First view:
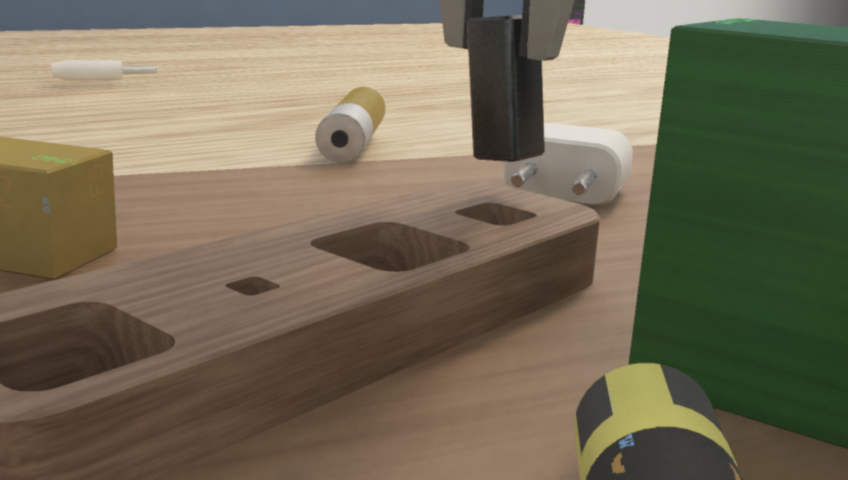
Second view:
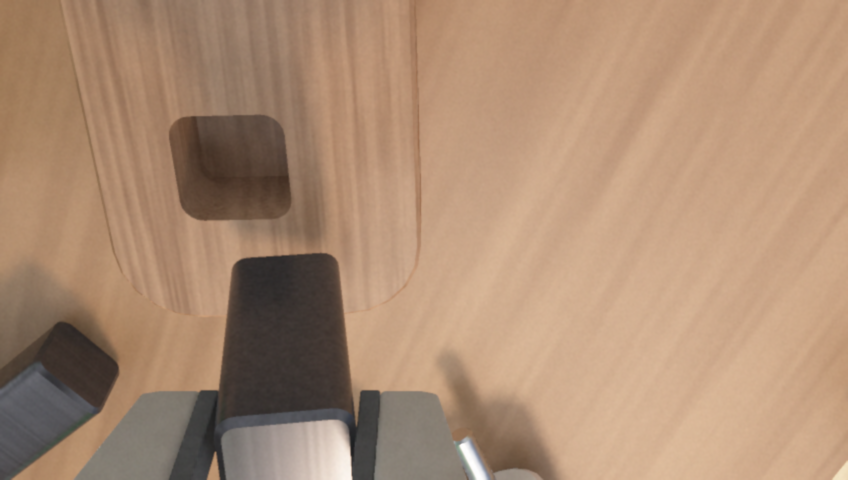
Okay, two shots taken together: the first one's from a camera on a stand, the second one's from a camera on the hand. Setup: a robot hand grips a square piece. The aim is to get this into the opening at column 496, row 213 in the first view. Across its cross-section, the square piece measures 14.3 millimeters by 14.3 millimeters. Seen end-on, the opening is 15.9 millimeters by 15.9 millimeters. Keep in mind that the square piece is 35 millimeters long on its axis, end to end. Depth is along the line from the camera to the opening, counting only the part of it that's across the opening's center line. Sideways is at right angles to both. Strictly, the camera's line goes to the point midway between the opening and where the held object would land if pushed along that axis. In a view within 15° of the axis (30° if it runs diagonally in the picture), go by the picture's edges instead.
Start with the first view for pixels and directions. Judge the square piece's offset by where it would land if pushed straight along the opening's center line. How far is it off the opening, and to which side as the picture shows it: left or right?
2.1 mm to the right
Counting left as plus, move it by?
2.1 mm
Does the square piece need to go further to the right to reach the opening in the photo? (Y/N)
N
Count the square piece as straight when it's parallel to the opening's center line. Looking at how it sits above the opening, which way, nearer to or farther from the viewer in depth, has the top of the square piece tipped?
Away from the viewer
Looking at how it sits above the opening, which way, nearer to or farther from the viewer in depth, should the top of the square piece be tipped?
Toward the viewer
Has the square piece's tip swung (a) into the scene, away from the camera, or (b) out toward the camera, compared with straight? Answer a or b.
b
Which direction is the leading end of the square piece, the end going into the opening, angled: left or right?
right
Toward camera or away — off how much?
16.7 mm away from the camera.
